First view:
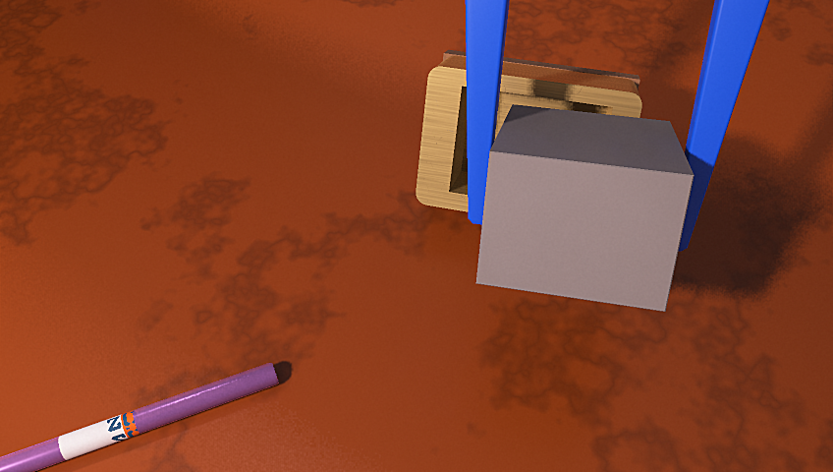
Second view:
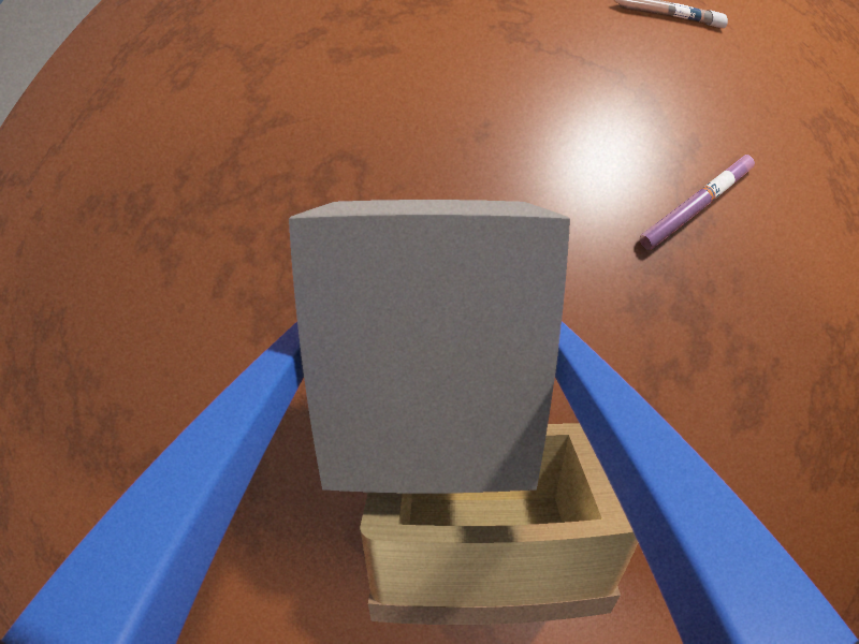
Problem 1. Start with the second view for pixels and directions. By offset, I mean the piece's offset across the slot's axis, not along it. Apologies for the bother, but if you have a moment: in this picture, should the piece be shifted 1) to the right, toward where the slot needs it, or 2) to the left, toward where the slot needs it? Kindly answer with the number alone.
1

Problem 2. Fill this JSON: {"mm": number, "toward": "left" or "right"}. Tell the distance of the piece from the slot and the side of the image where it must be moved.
{"mm": 19.7, "toward": "right"}

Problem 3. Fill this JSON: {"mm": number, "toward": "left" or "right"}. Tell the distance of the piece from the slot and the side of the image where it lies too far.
{"mm": 19.7, "toward": "left"}

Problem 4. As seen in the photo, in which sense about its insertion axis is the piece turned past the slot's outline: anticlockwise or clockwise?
anticlockwise

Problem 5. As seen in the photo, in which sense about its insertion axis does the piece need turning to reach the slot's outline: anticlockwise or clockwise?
clockwise

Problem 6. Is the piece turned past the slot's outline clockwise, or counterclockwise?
counterclockwise
